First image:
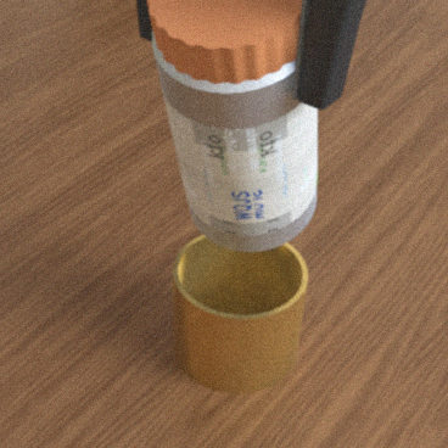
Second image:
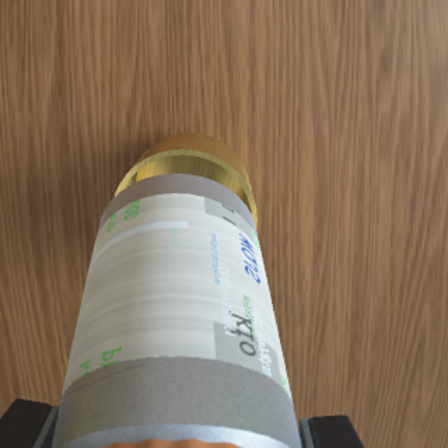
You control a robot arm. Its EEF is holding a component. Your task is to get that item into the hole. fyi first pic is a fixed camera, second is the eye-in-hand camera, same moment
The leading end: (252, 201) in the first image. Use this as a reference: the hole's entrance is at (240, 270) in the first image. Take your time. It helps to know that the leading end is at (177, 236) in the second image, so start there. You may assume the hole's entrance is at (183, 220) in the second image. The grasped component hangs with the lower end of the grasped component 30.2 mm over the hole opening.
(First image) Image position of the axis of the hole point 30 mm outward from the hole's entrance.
(244, 207)
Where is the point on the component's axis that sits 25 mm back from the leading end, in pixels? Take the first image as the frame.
(247, 156)
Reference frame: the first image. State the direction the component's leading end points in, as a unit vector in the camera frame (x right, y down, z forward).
[0.10, 0.50, 0.86]
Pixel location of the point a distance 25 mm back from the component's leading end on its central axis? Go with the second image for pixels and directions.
(176, 294)
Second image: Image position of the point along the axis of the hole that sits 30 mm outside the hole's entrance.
(177, 250)
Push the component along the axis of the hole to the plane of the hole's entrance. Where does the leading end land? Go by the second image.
(183, 208)
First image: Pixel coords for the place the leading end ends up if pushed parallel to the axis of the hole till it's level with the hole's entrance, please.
(247, 264)
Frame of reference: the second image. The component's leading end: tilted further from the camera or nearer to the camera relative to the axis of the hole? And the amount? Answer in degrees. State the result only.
17° nearer
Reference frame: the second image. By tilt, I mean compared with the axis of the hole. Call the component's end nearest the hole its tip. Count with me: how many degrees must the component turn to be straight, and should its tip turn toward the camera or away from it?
17 degrees, away from the camera.
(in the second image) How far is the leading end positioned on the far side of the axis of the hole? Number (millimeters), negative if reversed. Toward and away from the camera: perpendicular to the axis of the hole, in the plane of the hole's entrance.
-5
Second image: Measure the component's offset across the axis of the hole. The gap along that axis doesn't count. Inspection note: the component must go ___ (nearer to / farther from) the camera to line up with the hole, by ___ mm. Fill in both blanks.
Farther from, 5 mm
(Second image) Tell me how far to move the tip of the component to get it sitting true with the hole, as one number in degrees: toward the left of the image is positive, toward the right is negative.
-7°
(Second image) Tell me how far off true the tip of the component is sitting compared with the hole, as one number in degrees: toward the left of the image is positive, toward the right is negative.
7°
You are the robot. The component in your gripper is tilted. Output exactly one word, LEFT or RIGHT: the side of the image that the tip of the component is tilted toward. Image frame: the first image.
RIGHT
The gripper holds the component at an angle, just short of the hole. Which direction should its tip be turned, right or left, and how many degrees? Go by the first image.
Left, 6 degrees
